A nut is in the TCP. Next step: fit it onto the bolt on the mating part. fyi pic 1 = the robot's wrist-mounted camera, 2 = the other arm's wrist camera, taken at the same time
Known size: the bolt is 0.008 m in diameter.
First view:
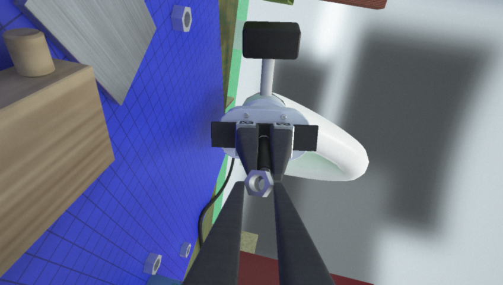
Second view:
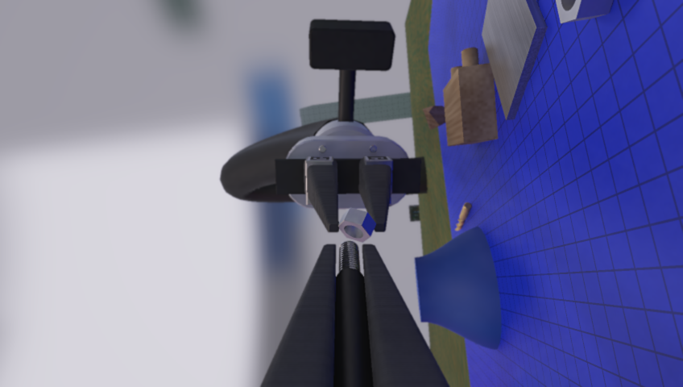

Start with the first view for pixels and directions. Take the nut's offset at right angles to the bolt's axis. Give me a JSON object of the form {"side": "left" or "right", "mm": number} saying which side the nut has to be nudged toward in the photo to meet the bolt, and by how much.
{"side": "right", "mm": 2}
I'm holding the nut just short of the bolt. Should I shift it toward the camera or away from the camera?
I should shift it away from the camera.
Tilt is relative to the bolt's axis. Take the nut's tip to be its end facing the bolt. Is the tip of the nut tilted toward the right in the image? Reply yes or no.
yes
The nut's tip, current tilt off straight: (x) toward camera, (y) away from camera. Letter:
y
